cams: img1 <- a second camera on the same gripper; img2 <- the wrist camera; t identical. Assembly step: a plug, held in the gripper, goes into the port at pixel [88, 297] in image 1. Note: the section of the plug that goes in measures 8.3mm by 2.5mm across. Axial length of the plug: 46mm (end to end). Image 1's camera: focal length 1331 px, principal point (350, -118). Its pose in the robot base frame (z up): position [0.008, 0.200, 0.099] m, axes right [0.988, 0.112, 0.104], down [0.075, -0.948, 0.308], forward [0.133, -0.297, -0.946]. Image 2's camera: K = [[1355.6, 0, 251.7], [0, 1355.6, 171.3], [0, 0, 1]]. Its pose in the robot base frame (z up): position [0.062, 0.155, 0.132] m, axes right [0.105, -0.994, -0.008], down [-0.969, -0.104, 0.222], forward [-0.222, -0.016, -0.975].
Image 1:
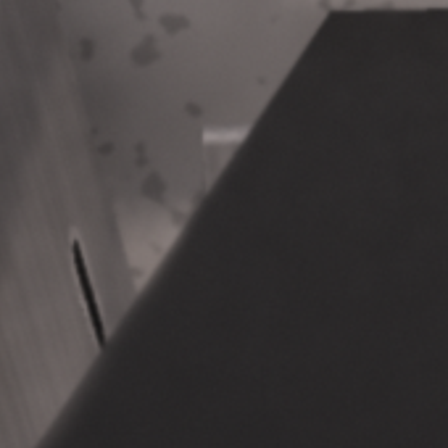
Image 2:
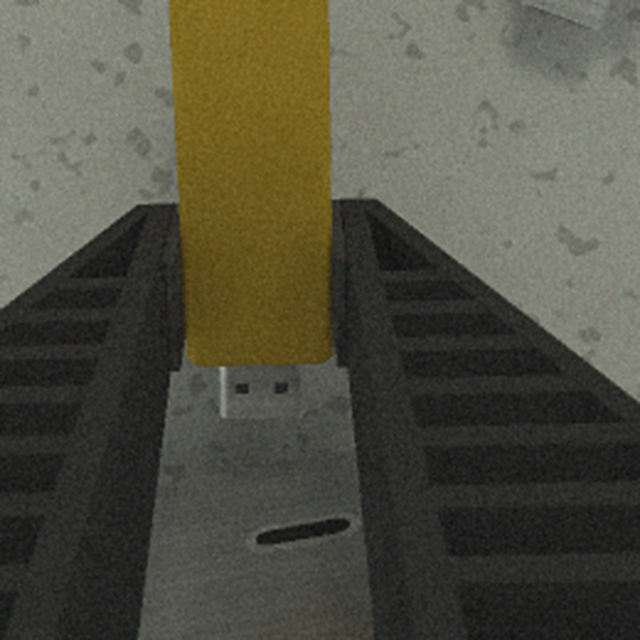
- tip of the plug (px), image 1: (203, 178)
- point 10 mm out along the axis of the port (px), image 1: (235, 264)
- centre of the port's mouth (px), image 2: (302, 532)
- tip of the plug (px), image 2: (262, 413)
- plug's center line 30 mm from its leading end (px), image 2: (252, 108)
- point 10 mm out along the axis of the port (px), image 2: (281, 430)
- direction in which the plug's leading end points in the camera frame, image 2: [0.03, 0.95, 0.32]
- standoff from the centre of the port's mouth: 8.3 mm
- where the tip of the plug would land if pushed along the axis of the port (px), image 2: (279, 493)
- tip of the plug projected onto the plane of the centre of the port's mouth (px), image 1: (91, 202)

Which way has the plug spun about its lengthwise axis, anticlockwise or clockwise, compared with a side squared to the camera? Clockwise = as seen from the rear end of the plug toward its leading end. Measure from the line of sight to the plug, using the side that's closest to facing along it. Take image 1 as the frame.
anticlockwise

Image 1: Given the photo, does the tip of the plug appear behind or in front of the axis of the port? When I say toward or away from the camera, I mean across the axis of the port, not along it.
behind

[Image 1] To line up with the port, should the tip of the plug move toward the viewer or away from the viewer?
toward

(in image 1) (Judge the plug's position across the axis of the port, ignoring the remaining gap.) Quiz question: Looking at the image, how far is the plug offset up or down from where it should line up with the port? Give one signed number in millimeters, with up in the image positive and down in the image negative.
+6.2 mm

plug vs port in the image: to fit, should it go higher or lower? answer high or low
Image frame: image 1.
low

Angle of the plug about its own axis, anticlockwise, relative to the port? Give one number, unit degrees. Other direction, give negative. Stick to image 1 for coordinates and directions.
-1

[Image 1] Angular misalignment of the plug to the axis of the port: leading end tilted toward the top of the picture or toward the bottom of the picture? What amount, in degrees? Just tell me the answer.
up, 11°

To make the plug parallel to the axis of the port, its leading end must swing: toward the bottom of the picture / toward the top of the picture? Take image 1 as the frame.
down
